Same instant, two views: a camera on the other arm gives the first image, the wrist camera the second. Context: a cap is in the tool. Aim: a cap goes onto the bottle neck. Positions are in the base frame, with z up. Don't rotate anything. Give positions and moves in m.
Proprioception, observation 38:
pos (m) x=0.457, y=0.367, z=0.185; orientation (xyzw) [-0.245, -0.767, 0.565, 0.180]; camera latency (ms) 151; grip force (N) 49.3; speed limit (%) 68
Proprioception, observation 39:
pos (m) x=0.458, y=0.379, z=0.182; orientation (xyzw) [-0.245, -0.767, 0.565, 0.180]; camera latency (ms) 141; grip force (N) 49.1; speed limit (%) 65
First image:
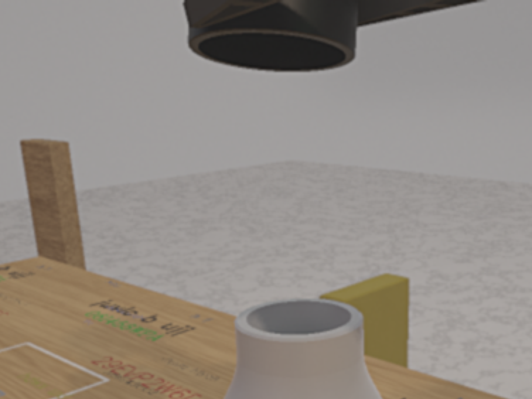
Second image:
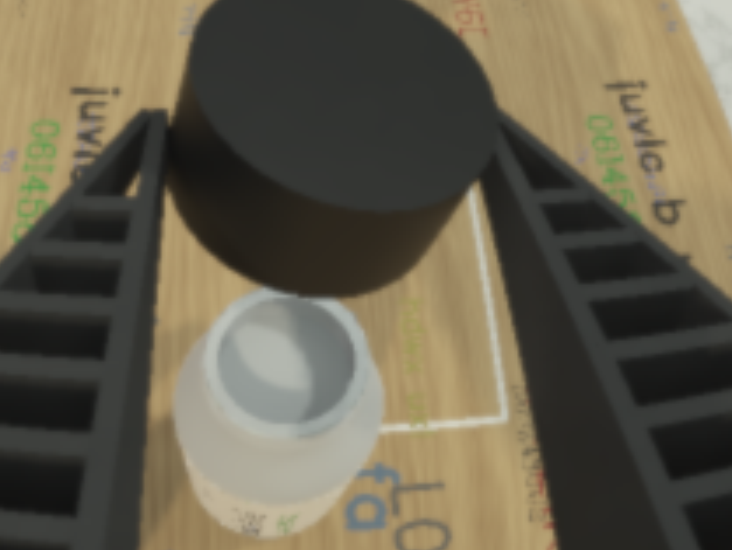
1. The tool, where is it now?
x=0.458, y=0.379, z=0.182
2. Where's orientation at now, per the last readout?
[-0.245, -0.767, 0.565, 0.180]
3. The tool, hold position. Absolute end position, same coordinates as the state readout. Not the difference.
x=0.458, y=0.379, z=0.182
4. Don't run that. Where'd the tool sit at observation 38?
x=0.457, y=0.367, z=0.185
